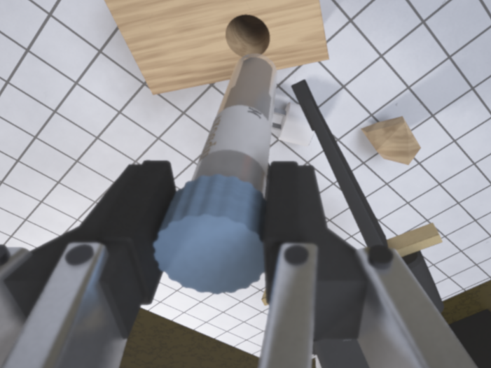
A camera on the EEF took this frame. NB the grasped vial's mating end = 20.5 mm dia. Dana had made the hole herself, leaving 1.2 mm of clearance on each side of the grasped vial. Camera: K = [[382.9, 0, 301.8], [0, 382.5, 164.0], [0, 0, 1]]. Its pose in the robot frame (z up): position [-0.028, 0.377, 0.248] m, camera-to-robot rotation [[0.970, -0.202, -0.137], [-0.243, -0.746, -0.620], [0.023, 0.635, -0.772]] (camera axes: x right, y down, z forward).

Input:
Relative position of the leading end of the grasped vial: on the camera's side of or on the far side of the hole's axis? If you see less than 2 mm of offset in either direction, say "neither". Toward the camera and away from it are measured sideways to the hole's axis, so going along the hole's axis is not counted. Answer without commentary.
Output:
Far side
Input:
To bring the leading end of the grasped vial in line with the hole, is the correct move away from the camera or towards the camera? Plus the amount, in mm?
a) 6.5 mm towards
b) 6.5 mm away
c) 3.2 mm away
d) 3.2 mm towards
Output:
a
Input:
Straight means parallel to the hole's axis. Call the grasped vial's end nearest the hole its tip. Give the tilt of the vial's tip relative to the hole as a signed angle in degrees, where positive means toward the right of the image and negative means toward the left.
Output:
+1.9°
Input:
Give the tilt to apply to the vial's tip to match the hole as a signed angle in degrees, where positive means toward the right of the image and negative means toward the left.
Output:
-1.9°
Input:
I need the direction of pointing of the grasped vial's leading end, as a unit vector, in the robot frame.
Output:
[-0.02, -0.10, -0.99]
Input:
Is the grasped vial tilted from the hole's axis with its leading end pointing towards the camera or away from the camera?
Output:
Away
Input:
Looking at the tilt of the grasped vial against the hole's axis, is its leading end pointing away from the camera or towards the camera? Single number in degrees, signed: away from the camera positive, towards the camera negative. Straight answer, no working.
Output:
5.5
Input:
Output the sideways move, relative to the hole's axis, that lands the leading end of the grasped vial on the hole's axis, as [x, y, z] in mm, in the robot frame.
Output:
[-3.2, 9.2, 0.0]
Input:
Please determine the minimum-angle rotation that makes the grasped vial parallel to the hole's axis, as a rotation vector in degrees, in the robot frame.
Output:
[6, -1, 0]
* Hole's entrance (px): (247, 37)
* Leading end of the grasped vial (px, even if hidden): (256, 74)
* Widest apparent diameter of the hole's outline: 46 px
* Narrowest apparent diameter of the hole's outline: 42 px
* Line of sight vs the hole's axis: 21.9°
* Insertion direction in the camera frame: [-0.02, -0.64, 0.77]
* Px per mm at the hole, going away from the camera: 1.9
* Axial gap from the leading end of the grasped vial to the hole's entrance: 25.4 mm
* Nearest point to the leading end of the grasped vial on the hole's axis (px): (243, 57)
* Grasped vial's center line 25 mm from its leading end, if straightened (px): (251, 100)
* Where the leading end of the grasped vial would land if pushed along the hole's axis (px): (259, 52)
